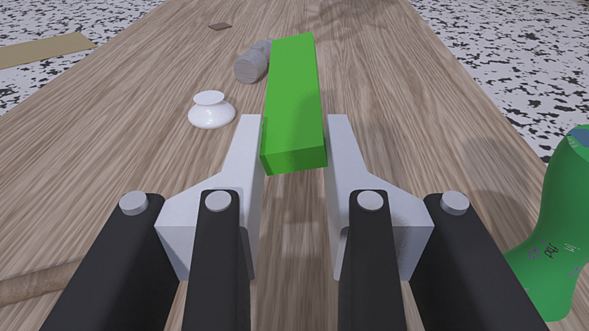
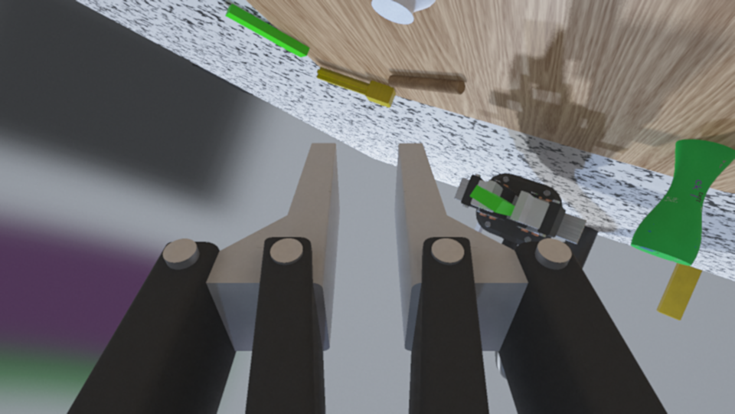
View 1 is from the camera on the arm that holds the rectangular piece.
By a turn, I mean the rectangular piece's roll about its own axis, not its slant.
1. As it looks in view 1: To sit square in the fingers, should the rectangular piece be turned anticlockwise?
No
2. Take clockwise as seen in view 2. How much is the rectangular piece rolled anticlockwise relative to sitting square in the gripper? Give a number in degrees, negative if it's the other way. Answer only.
-12.3
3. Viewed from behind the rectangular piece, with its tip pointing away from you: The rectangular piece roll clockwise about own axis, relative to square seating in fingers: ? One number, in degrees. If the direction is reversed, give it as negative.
-12.3
